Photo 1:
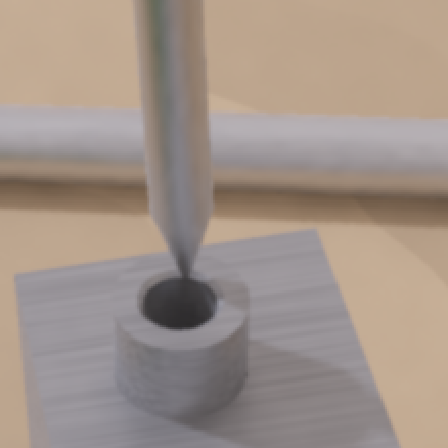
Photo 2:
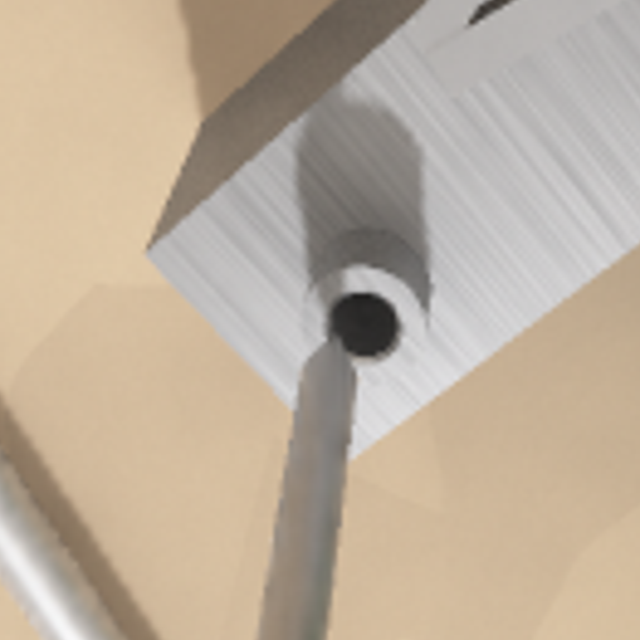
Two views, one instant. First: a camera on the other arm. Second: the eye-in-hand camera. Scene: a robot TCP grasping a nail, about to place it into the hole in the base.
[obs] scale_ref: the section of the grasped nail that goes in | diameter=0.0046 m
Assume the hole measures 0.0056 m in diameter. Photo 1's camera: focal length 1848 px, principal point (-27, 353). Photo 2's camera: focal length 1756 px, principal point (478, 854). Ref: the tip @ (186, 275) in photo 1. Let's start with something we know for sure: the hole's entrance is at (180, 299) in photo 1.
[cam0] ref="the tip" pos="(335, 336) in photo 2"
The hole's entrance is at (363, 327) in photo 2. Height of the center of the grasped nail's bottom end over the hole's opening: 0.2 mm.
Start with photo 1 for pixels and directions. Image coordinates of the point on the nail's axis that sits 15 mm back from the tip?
(175, 123)
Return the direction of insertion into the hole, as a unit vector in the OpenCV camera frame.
[0.08, 0.68, 0.73]
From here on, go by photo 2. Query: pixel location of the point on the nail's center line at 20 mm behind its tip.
(316, 466)
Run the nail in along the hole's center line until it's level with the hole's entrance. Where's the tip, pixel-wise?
(335, 335)
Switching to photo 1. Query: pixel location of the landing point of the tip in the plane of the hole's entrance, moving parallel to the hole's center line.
(186, 277)
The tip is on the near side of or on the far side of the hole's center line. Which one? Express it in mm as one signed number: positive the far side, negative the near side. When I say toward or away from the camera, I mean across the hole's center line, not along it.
2.4
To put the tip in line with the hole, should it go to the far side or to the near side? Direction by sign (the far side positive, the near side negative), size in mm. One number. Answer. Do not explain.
-2.4
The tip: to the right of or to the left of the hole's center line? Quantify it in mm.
Right, 0.4 mm
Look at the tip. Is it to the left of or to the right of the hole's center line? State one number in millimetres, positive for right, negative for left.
0.4
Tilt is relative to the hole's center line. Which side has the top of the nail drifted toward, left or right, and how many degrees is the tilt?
Left, 3°
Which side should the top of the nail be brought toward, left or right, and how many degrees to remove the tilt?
Right, 3°
